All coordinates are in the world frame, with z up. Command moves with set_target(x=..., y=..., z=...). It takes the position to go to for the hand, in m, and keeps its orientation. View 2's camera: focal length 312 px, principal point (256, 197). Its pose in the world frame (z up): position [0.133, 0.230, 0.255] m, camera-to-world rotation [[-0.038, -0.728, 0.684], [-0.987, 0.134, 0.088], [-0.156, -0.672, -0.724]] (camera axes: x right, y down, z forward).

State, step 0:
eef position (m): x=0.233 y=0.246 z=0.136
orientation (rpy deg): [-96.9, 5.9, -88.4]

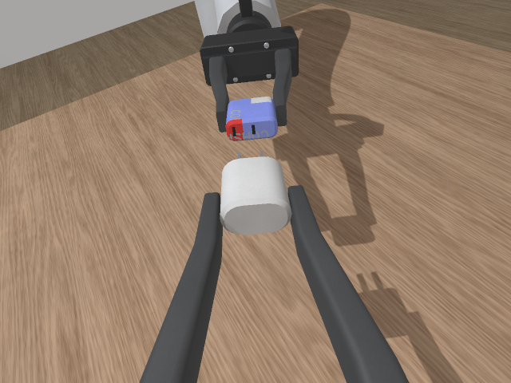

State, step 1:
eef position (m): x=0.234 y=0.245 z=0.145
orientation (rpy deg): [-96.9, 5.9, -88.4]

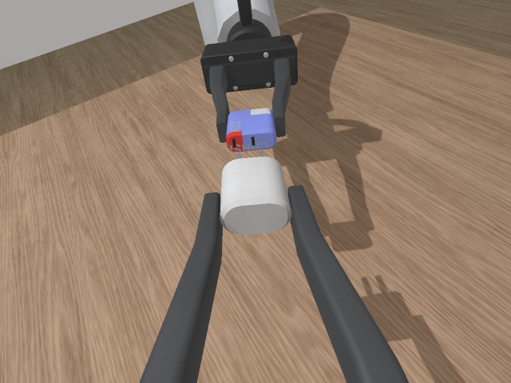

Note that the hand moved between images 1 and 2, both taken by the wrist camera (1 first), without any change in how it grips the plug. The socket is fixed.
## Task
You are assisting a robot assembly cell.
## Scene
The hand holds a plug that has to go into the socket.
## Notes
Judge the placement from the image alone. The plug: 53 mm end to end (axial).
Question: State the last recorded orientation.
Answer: [-96.9, 5.9, -88.4]
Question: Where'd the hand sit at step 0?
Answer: x=0.233 y=0.246 z=0.136
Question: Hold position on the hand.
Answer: set_target(x=0.234, y=0.245, z=0.145)
